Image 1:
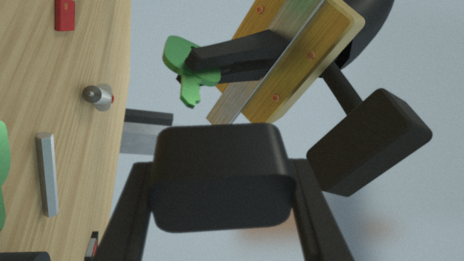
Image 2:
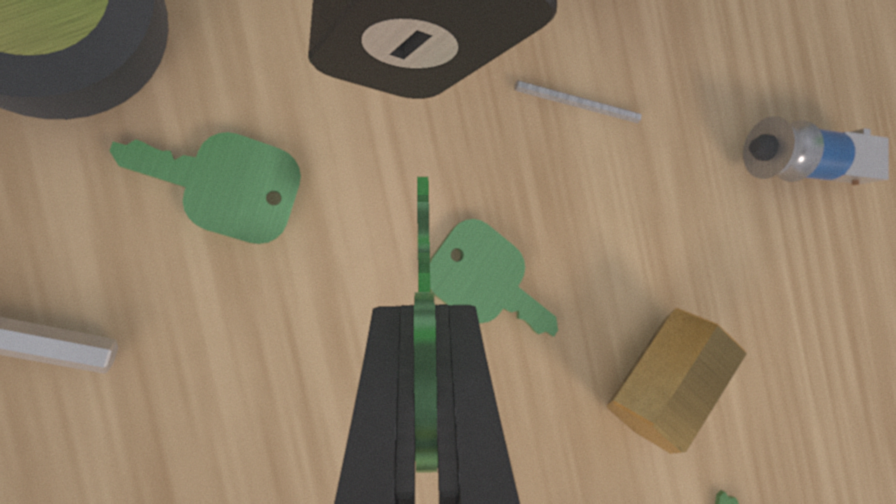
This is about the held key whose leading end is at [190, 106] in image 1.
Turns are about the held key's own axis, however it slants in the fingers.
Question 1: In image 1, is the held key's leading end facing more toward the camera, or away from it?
toward
